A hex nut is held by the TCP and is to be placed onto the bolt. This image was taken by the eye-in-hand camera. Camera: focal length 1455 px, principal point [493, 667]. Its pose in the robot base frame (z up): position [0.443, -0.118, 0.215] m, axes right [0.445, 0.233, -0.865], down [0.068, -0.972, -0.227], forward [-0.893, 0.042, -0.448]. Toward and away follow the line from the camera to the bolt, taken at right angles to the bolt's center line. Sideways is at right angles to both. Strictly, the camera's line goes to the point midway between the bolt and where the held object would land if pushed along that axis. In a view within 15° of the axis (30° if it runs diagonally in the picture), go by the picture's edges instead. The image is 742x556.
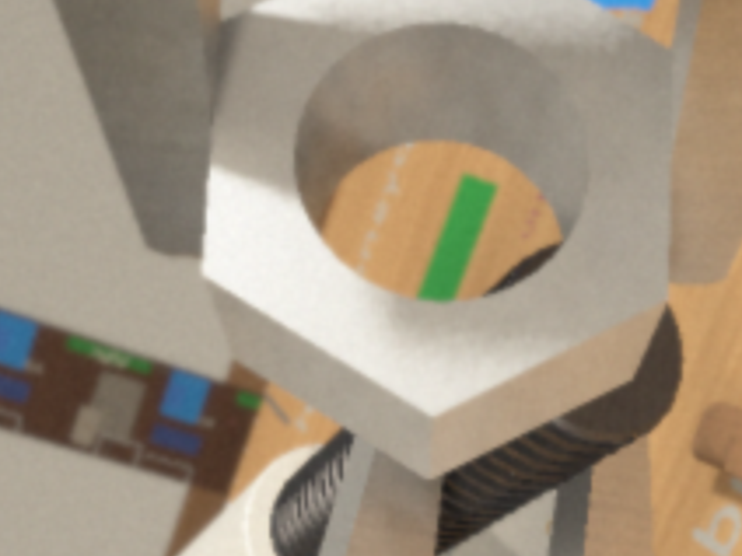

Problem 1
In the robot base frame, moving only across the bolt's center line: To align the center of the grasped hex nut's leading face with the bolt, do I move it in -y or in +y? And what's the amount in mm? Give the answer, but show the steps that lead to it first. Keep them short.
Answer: Move down in the image ≈ 16.6 mm, along [0.18, -0.56, -0.81]
Move away from the camera ≈ 15.5 mm, along [-0.13, 0.80, -0.58]
y: 16.6 × -0.56 + 15.5 × 0.8 = 3.1 mm
Answer: +y, 3.1 mm
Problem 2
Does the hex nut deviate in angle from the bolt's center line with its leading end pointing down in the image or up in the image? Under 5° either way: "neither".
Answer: down
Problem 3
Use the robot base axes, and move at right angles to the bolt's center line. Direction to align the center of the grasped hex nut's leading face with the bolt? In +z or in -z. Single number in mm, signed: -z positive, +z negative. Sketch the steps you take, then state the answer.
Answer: Move down in the image ≈ 16.6 mm, along [0.18, -0.56, -0.81]
Move away from the camera ≈ 15.5 mm, along [-0.13, 0.80, -0.58]
z: 16.6 × -0.81 + 15.5 × -0.58 = -22.4 mm
Answer: 22.4
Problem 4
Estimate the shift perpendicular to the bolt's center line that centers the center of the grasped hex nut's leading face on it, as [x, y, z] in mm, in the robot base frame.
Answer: [1.0, 3.1, -22.4]
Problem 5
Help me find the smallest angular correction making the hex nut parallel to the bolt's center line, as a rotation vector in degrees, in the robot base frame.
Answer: [-5, 21, 6]
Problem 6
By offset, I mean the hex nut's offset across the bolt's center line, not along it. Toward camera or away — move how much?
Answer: 15.5 mm away from the camera.
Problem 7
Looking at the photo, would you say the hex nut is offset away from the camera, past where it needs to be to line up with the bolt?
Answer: No
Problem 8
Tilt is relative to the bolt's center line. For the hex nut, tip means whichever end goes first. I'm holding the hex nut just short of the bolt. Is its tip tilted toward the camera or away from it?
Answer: Away from the camera.
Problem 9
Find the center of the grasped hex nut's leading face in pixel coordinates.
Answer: [438, 260]
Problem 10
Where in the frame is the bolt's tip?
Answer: [597, 338]
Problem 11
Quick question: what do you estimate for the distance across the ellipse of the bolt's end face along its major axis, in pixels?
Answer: 200 px
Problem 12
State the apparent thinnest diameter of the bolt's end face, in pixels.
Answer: 161 px
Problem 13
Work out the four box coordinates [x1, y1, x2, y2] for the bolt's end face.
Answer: [508, 244, 681, 433]
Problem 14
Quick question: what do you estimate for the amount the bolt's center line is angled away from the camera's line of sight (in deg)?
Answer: 37°
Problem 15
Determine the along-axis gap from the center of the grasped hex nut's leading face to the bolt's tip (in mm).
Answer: 9.2 mm
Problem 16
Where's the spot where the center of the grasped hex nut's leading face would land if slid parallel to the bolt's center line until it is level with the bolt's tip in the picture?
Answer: [404, 296]
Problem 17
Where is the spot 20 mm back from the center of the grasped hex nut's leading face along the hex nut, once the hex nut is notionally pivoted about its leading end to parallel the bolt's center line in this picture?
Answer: [529, 163]
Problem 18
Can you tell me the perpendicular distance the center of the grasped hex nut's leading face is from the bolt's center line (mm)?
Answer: 22.7 mm
